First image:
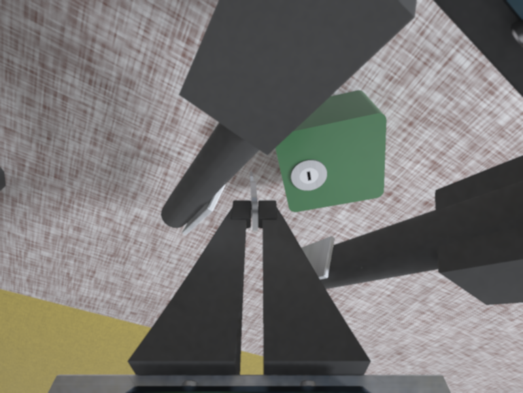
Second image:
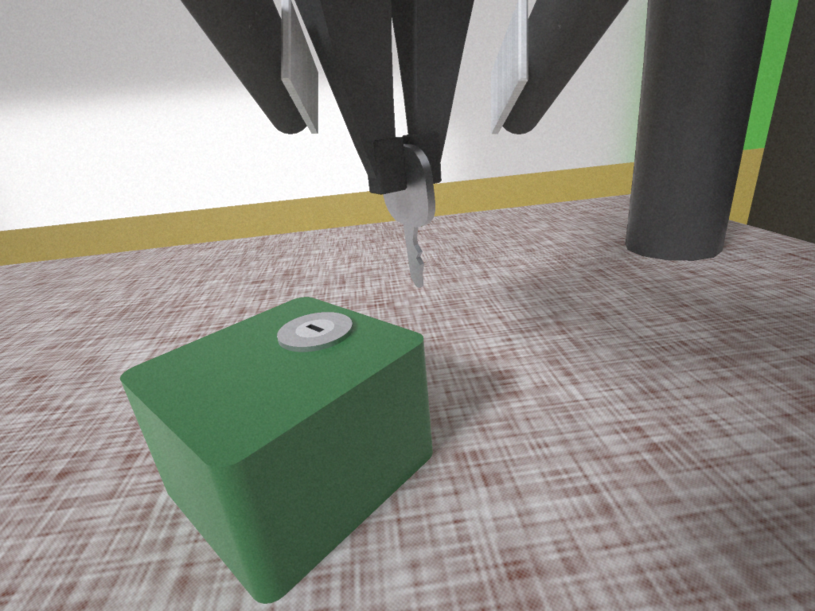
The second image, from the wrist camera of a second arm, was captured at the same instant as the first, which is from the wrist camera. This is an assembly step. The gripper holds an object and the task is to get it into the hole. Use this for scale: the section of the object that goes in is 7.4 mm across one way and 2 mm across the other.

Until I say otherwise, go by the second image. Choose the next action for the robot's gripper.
Tilt the object's back end 3° to the right and 3° away from the viewer, pivoting on its tip. Turn it 13° anticlockwise, as seen from its back end. Shift the object 0.0394 m to the left and 0.0148 m toward the viewer. Then push it straight in.
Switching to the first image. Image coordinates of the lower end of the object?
(251, 172)
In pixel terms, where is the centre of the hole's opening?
(309, 175)
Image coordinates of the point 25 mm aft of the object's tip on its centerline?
(252, 193)
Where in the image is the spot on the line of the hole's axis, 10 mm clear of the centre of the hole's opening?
(310, 183)
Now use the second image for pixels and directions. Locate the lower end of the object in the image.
(419, 286)
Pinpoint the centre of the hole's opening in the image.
(315, 328)
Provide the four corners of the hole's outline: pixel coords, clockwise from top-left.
(305, 326), (311, 324), (325, 329), (319, 332)
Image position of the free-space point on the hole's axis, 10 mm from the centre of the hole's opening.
(309, 301)
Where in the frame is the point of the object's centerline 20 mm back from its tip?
(412, 236)
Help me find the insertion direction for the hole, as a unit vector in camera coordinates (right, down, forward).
[0.09, 0.91, 0.40]
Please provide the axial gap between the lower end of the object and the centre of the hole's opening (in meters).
0.0045 m
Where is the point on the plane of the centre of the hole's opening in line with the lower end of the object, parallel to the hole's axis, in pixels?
(420, 297)
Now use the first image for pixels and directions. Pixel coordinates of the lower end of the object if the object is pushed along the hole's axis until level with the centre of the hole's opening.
(251, 169)
